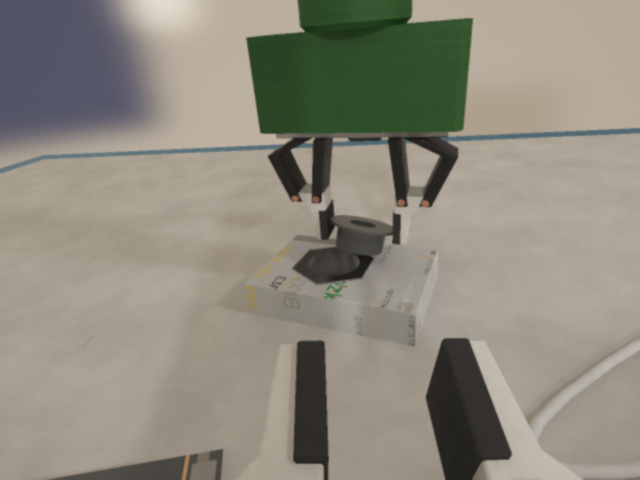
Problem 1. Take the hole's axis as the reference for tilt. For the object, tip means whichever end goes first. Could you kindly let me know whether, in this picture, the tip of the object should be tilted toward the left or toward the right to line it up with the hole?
The tip should be tilted toward the right.
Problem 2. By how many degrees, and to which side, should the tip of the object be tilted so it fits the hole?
13° to the right
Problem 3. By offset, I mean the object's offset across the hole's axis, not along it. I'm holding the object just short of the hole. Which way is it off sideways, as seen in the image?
Right.
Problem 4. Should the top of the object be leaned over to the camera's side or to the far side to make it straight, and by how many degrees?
To the camera's side, 10 degrees.
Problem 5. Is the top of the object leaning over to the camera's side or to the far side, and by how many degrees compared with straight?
To the far side, 10 degrees.
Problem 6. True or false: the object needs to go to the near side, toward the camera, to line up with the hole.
True
